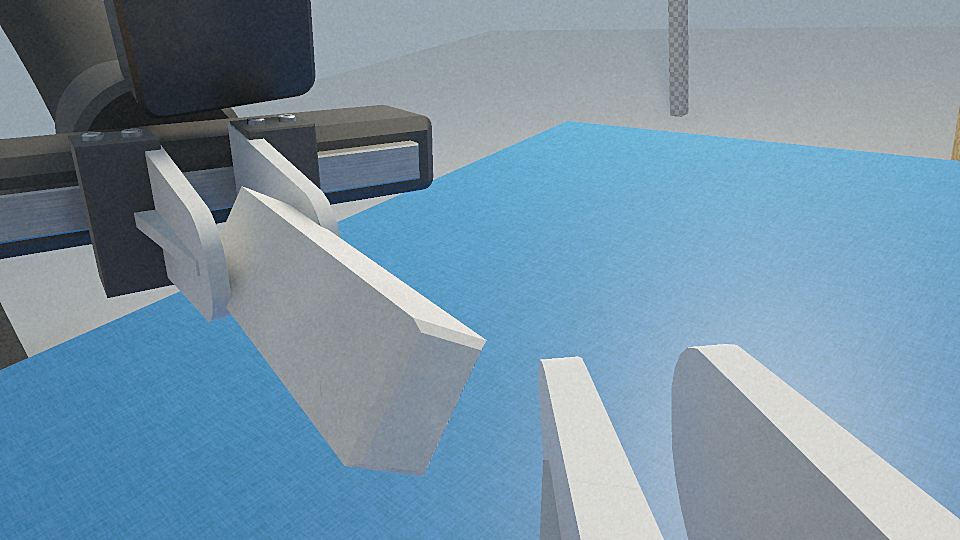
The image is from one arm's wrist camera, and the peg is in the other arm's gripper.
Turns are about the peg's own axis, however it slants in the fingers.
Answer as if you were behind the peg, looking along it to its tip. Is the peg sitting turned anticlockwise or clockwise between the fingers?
Anticlockwise
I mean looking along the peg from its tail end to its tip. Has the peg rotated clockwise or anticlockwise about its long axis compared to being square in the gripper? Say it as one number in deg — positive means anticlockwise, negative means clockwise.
30.1
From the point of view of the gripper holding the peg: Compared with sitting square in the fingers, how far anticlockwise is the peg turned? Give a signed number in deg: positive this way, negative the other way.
30.1
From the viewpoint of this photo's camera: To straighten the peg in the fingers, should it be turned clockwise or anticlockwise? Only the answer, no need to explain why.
Anticlockwise
